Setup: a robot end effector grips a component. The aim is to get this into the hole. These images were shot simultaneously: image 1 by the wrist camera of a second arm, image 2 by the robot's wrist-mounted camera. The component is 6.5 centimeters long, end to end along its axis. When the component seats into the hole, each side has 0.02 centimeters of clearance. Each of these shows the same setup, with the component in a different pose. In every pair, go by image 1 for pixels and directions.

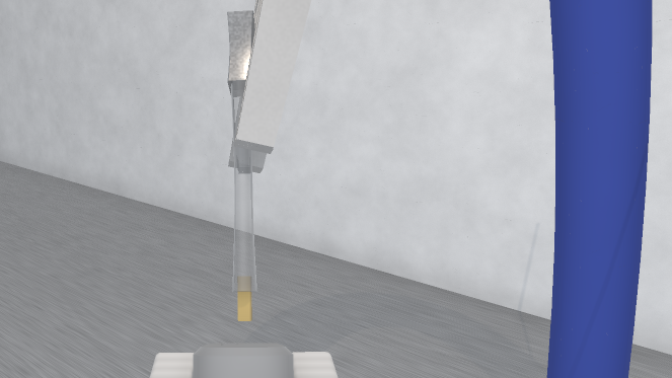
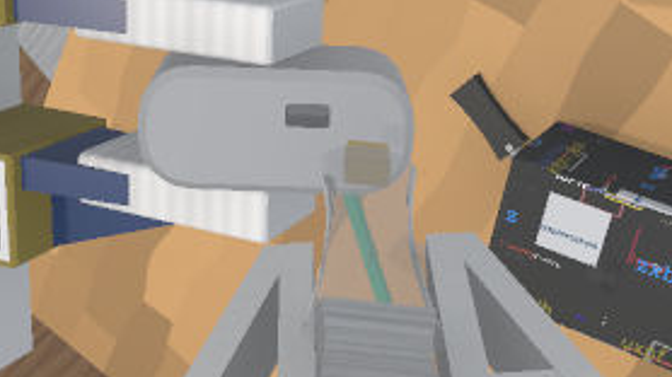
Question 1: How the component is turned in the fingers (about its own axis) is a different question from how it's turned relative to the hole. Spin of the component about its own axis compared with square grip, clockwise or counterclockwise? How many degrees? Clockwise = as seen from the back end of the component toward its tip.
clockwise, 10°
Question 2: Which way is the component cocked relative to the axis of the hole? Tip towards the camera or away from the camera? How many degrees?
away, 2°
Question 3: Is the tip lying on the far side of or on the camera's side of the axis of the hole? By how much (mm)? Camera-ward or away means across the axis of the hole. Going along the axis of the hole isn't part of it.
far side, 7 mm
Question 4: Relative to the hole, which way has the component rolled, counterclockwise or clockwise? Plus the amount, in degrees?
clockwise, 4°
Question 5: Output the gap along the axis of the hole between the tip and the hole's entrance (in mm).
4 mm

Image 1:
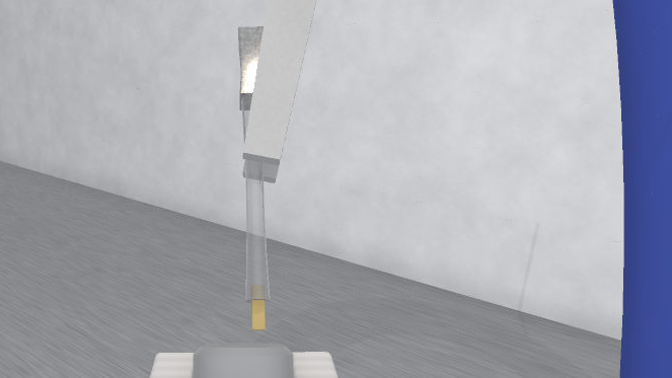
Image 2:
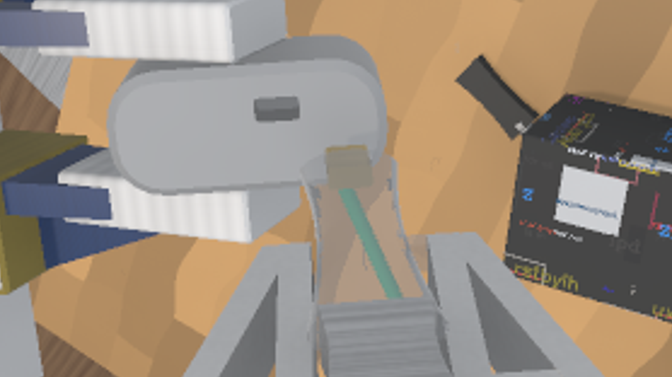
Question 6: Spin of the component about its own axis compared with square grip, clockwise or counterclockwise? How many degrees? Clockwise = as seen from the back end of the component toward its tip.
0°
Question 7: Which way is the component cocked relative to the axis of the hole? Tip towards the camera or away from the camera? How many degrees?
towards, 1°
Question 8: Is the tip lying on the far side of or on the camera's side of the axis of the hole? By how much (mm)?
far side, 8 mm
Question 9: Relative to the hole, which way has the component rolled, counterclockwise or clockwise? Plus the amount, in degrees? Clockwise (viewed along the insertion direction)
0°
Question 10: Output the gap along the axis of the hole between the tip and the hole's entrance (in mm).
3 mm

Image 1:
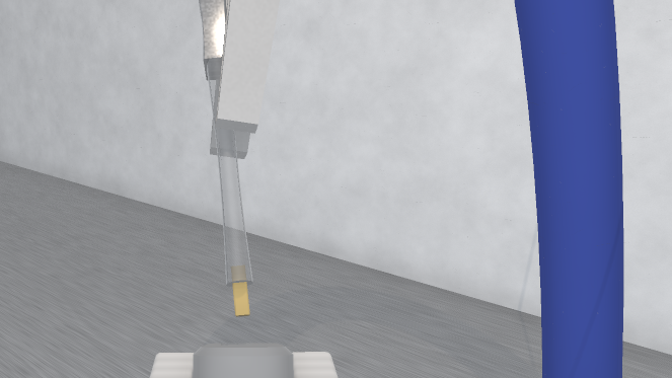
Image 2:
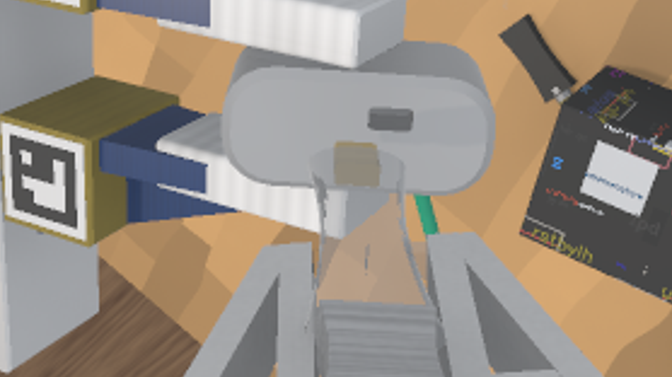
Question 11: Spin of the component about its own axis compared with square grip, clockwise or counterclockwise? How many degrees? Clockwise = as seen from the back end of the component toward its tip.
clockwise, 8°
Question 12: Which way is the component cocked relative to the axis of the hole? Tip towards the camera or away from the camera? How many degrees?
towards, 2°
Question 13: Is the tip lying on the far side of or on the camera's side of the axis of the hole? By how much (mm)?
camera's side, 4 mm
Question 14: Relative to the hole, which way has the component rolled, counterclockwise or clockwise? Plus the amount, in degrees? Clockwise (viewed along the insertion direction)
clockwise, 1°
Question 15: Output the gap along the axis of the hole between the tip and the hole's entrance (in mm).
5 mm

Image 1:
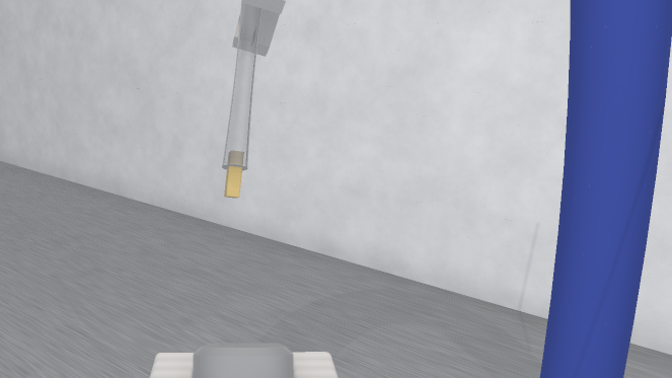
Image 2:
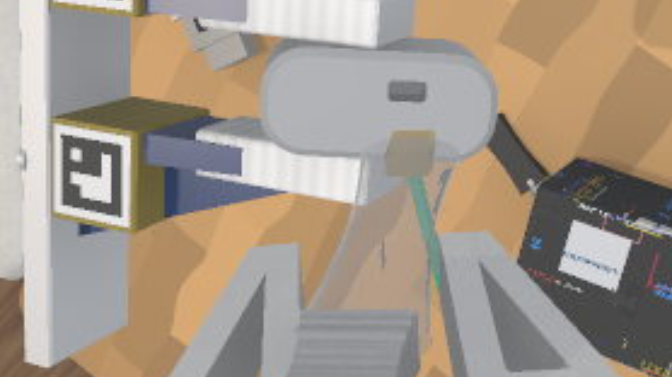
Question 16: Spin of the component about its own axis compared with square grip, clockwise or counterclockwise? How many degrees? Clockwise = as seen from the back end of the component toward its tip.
0°
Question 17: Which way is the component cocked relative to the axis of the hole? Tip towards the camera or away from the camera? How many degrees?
away, 10°
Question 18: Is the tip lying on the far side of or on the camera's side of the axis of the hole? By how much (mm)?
camera's side, 1 mm
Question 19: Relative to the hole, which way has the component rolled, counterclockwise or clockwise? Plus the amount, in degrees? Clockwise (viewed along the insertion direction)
counterclockwise, 7°
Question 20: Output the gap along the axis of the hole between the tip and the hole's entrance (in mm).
28 mm

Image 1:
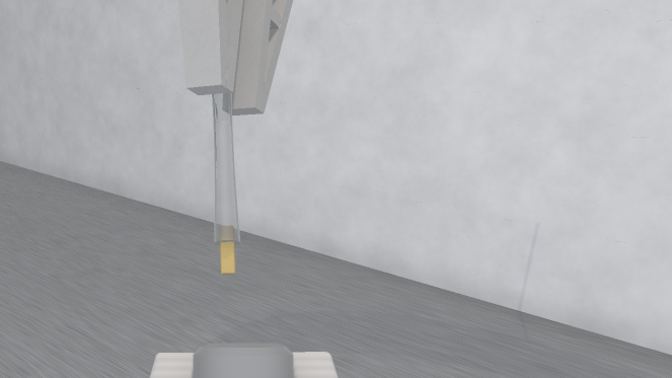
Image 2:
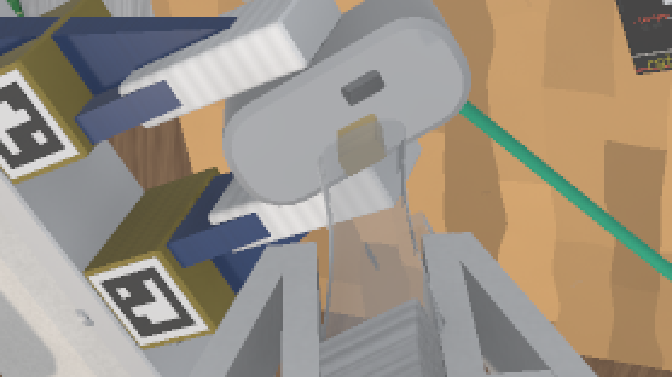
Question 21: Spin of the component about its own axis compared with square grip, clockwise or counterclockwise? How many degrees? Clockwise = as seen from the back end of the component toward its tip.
counterclockwise, 25°
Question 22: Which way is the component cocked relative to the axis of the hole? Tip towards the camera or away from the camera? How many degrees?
away, 2°
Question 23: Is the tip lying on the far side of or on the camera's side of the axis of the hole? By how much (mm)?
camera's side, 2 mm
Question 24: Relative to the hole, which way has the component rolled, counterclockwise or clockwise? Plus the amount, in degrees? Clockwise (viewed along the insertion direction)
clockwise, 1°
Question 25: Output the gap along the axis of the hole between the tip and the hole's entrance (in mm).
13 mm

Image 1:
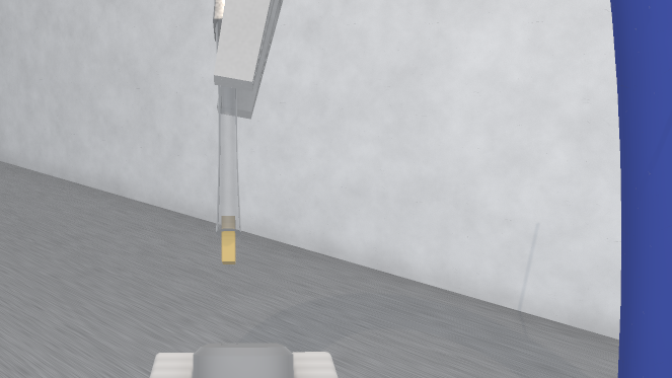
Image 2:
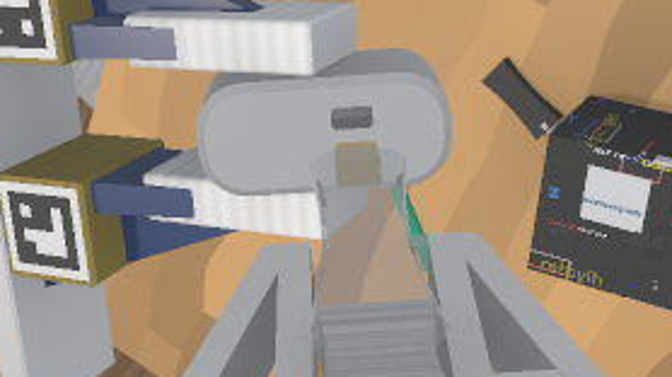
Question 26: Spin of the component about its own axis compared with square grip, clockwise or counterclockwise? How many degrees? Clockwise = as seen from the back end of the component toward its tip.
0°
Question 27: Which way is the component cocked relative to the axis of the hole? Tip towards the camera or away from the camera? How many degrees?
0°
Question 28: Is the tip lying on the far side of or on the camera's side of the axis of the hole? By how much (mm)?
0 mm
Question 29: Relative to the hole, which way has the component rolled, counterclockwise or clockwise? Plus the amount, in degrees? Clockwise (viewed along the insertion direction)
0°
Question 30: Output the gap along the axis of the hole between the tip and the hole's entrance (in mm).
15 mm
